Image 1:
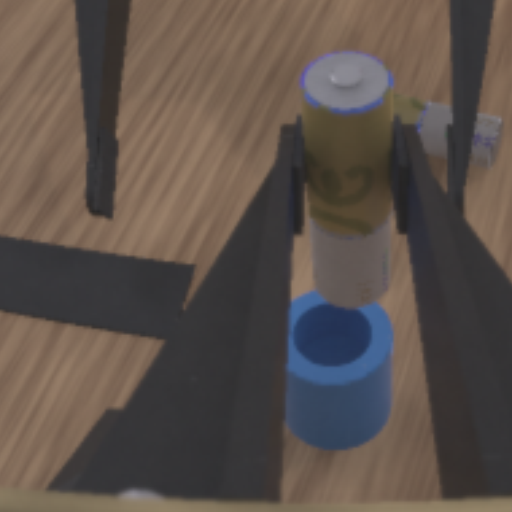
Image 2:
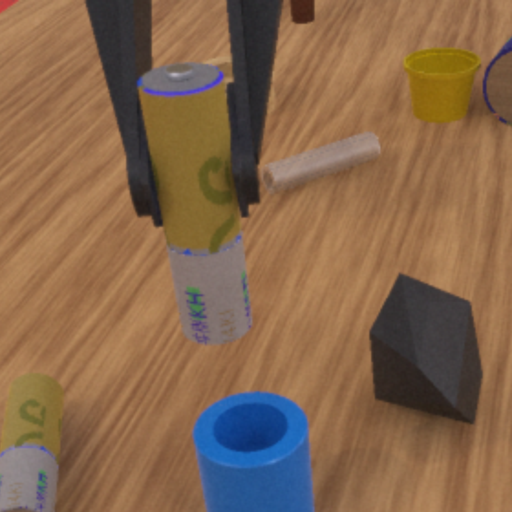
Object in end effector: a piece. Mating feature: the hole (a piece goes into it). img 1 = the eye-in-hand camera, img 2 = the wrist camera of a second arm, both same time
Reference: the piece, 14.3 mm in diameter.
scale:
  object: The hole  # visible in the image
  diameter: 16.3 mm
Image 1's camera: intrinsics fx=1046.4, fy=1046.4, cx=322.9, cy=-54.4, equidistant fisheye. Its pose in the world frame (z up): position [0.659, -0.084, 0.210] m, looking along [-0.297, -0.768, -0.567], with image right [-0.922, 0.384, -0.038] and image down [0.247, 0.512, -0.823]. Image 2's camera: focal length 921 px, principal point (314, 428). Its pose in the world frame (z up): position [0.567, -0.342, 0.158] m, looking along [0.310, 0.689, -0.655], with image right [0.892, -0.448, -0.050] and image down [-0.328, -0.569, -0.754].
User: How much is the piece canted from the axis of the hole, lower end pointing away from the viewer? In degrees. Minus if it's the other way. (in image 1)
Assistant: 0
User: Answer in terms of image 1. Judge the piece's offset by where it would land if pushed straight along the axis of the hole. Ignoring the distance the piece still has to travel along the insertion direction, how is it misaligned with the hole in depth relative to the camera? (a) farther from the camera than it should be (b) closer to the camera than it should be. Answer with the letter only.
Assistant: b
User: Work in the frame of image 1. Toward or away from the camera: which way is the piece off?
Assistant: Toward the camera
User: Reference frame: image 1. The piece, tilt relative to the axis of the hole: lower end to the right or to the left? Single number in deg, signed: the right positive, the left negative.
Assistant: 0
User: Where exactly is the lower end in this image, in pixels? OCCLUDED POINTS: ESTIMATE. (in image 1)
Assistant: (351, 278)
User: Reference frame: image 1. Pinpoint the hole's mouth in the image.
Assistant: (332, 333)
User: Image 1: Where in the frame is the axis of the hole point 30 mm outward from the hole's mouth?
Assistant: (327, 243)
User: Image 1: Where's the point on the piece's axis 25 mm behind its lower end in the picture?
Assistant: (349, 189)
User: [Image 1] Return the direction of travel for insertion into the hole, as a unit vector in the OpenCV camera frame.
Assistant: [0.04, 0.82, 0.57]
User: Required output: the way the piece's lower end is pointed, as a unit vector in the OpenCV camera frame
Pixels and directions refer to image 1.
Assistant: [0.03, 0.82, 0.57]
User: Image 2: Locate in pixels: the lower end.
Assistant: (217, 325)
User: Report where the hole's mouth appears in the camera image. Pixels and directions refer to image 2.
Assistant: (250, 426)
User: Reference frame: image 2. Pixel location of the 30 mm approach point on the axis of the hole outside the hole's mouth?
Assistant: (235, 310)
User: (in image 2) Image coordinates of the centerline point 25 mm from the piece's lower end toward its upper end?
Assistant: (200, 213)
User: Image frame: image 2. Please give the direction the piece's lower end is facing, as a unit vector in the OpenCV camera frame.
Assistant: [0.05, 0.75, 0.66]
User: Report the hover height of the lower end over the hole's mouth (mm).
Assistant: 24.1
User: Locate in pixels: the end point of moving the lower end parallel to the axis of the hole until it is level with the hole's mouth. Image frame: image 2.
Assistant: (230, 416)
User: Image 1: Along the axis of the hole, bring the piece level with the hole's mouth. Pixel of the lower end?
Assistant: (353, 349)
